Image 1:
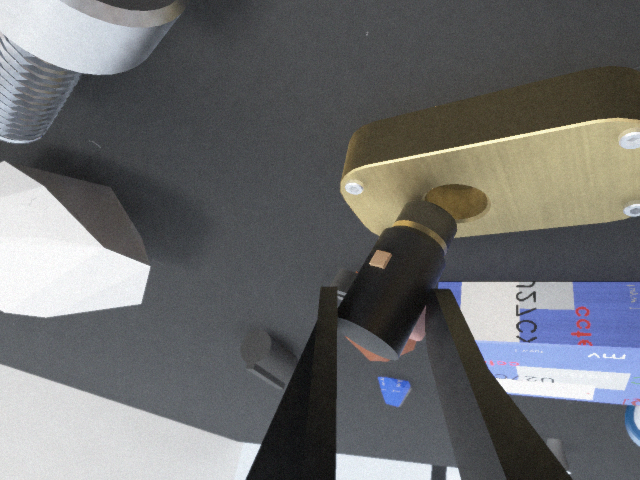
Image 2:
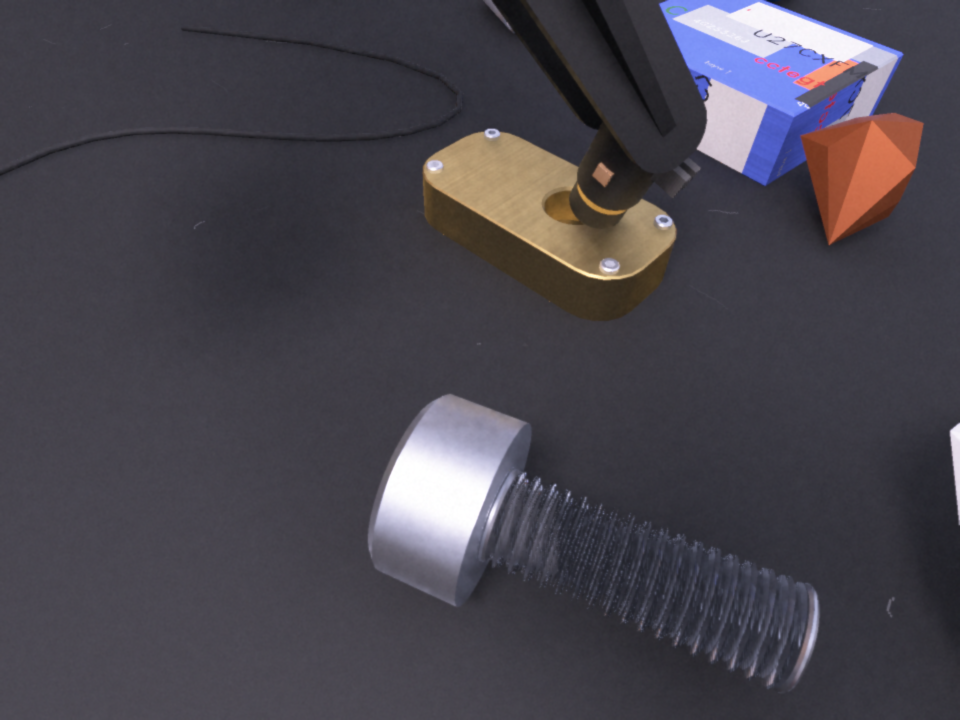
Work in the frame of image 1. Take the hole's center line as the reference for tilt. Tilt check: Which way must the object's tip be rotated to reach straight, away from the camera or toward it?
The tip must be rotated 3° away from the camera.
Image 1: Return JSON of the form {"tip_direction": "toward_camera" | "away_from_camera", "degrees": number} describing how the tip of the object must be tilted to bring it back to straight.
{"tip_direction": "away_from_camera", "degrees": 3}
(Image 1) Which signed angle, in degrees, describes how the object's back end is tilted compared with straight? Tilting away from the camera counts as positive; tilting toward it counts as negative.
+3°
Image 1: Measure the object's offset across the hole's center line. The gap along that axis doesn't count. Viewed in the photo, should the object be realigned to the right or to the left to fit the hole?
Right
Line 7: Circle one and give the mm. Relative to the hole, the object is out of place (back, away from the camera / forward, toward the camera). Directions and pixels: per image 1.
Back, away from the camera, 2.4 mm
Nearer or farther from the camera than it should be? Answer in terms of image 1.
farther
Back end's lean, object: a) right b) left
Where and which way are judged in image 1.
b
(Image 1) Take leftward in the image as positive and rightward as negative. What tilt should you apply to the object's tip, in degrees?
20°
